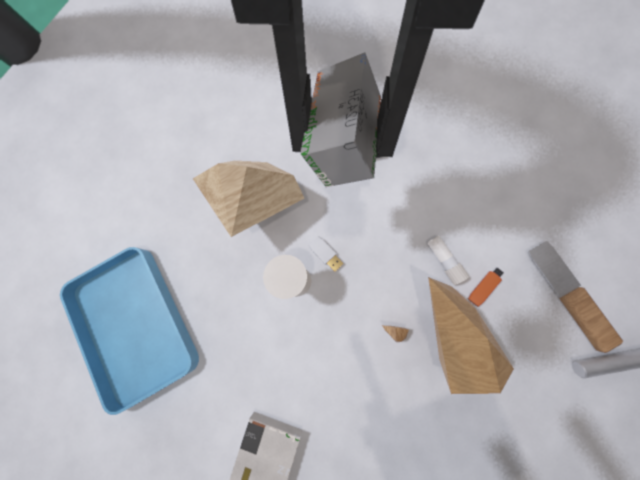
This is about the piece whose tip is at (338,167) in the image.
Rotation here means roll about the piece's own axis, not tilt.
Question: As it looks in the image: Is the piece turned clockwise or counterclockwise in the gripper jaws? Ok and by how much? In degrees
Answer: counterclockwise, 26°

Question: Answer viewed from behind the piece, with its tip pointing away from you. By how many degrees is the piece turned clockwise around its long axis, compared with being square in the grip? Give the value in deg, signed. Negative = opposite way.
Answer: 26
